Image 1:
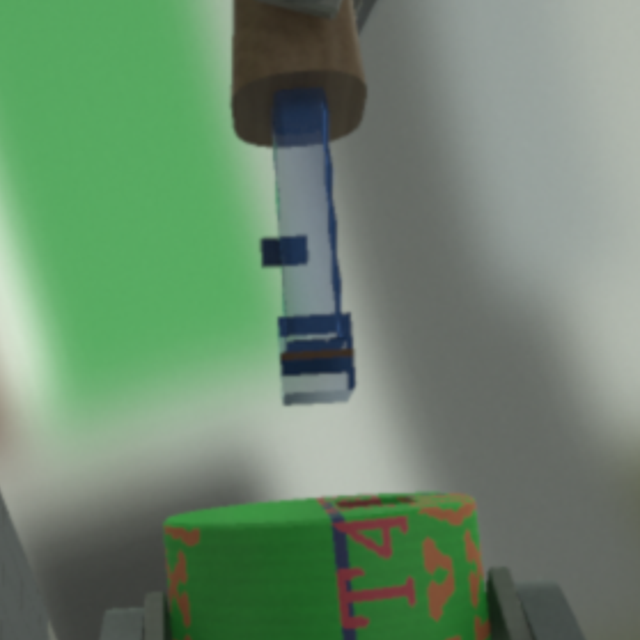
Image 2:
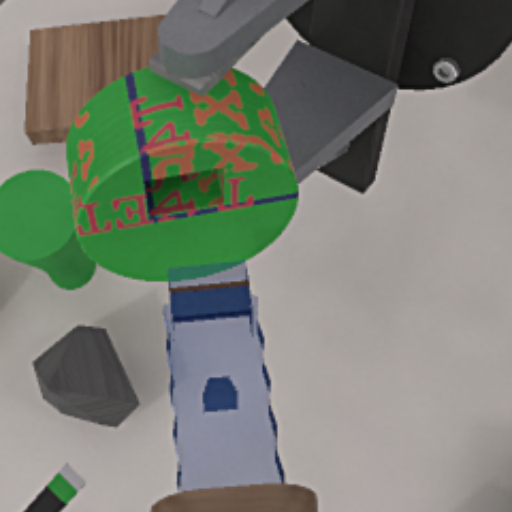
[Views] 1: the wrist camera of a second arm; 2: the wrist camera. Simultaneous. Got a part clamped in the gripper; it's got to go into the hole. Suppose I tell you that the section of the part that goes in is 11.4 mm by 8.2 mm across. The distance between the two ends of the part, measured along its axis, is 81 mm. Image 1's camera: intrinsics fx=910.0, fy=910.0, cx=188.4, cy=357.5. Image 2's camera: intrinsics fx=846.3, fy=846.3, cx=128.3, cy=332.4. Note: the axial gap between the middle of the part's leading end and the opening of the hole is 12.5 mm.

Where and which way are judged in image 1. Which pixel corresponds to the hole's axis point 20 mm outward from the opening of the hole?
(356, 331)
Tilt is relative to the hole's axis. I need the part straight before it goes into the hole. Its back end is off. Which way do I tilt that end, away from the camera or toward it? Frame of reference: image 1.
Toward the camera.
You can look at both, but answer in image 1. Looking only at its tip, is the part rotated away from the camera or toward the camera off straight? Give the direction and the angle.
Toward the camera, 5°
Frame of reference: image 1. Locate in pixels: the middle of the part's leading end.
(317, 398)
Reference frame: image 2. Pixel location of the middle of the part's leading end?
(207, 279)
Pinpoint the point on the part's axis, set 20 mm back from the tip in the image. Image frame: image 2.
(220, 399)
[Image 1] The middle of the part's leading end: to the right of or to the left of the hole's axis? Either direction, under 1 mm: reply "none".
left
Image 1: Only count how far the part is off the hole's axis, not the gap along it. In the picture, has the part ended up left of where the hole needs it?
Yes
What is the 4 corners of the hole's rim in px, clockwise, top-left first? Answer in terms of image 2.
(144, 181), (223, 167), (224, 203), (149, 216)
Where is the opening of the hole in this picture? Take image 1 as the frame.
(374, 502)
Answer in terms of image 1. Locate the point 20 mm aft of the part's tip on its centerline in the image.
(306, 234)
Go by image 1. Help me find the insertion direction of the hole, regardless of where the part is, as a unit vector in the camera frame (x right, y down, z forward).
[0.08, 0.99, -0.10]
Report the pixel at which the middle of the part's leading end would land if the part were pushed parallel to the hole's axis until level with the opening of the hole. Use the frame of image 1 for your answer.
(327, 506)
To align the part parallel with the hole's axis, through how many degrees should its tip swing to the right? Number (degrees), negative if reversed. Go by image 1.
2
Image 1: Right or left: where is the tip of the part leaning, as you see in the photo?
left
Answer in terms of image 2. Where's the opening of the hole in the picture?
(185, 192)
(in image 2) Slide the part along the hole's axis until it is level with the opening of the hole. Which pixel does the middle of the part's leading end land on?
(192, 213)
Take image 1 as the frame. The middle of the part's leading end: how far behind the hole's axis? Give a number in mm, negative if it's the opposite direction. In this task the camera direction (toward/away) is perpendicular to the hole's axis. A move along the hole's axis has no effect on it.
-1
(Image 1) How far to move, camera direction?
1 mm away from the camera.
